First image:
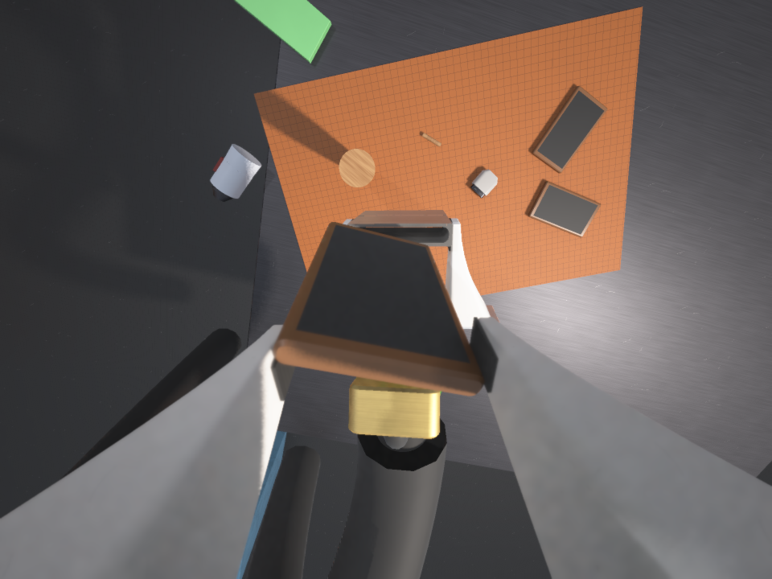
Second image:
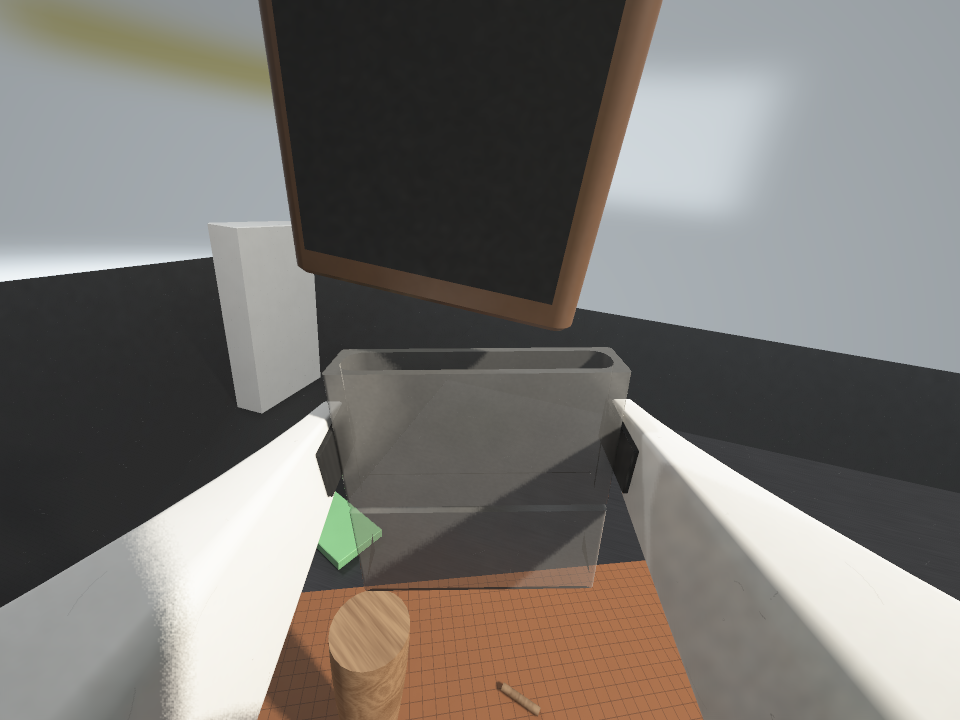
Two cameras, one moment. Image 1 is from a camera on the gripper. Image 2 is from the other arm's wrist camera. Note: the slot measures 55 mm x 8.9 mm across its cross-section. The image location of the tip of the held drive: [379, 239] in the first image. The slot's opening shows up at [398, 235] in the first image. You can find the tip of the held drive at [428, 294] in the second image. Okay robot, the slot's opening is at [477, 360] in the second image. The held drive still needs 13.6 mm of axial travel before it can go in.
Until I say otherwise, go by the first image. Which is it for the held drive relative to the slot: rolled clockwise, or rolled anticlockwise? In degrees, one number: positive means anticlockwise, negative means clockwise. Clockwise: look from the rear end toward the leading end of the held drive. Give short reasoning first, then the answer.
Across its leading end, its midline runs from [330, 227] to [426, 251]
Matched to the slot, that would run from [329, 241] to [429, 238]
So it's rolled about 17° clockwise
So: -17

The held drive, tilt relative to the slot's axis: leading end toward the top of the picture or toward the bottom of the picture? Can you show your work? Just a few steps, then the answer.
Leading end at [379, 239]
50 mm back along its center line: [381, 286]
If it were straight, that would be at [363, 269]
The difference has a component of 18.3 px toward the bottom of the picture
At about 2.57 px/mm, that's 18.3 / 2.57 = 7.1 mm
Its rear end leans asin(7.1 / 50) = 8° that way, so its leading end points toward the top of the picture
So: Up

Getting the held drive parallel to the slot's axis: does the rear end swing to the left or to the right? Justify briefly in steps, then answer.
Leading end at [379, 239]
50 mm back along its center line: [381, 286]
If it were straight, that would be at [363, 269]
The difference has a component of 16.7 px to the right
At about 2.69 px/mm, that's 16.7 / 2.69 = 6.2 mm
Its rear end leans asin(6.2 / 50) = 7° that way, so its leading end points to the left
So: Left

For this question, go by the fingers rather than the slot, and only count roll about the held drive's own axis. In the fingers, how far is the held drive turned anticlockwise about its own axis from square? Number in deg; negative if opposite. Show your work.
Across its leading end, its midline runs from [330, 227] to [426, 251]
Square in the fingers, that would run from [329, 241] to [429, 238]
So it's rolled about 17° clockwise
So: -17

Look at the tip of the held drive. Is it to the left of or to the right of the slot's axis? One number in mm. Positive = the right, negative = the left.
-9.1

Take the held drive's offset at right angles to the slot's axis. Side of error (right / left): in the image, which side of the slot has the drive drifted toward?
Left
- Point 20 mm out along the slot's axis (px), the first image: [396, 242]
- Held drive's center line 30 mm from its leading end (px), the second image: [437, 102]
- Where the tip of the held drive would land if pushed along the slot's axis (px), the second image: [432, 360]
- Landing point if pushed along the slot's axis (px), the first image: [382, 234]
